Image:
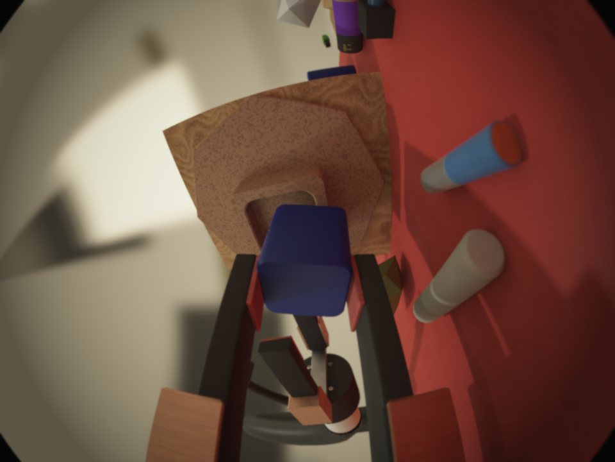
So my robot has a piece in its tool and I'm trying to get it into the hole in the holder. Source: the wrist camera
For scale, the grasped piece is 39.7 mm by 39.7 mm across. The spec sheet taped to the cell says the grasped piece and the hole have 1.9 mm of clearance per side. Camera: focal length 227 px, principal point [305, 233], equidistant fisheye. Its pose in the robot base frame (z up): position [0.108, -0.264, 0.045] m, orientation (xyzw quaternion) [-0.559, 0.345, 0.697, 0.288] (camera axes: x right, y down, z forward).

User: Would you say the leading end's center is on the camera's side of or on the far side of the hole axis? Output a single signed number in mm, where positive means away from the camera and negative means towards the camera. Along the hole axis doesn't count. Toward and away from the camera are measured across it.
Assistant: -4

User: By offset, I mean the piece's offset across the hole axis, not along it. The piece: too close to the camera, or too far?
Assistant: Too close

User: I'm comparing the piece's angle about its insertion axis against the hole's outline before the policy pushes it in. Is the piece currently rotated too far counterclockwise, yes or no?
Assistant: No.

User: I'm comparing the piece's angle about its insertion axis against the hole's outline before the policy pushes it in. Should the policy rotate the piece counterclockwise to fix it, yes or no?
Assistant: Yes.

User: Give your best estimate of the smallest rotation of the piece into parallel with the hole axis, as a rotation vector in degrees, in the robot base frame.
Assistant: [4, 0, 0]

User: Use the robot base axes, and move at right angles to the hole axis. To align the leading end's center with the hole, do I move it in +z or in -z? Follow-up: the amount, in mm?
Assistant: +z, 16 mm

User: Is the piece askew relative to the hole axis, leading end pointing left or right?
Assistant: right

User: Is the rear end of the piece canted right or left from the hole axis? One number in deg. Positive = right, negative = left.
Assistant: -4

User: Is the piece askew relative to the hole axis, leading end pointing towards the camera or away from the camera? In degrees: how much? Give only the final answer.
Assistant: towards, 1°

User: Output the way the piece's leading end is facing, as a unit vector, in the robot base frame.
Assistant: [0.00, 1.00, -0.07]

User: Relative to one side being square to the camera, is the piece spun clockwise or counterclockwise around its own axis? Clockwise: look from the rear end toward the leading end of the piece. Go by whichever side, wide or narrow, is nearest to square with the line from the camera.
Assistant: counterclockwise

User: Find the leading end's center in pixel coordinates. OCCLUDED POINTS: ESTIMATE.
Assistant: [310, 233]

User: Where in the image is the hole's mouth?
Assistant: [285, 225]

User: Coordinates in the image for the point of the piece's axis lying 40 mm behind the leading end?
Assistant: [304, 286]

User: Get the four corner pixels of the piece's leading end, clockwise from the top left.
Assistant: [277, 204], [345, 207], [339, 258], [281, 254]

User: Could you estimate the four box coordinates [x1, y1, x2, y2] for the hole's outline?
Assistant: [242, 189, 324, 255]

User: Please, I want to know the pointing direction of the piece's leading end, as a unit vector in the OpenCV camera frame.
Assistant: [0.09, -0.61, 0.79]

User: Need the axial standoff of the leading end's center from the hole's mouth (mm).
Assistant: 11 mm

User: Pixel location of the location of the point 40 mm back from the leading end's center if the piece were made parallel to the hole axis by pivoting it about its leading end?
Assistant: [310, 286]

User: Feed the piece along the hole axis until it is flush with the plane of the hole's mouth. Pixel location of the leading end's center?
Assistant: [310, 223]

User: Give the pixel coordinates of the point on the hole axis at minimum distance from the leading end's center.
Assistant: [283, 236]

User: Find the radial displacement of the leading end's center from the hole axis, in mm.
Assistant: 16 mm
